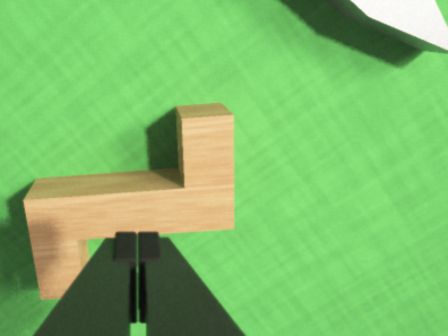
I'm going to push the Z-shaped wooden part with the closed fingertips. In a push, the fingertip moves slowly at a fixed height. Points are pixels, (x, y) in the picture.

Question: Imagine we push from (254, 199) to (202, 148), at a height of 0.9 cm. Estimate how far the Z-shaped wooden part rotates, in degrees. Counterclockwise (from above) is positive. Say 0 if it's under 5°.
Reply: 21
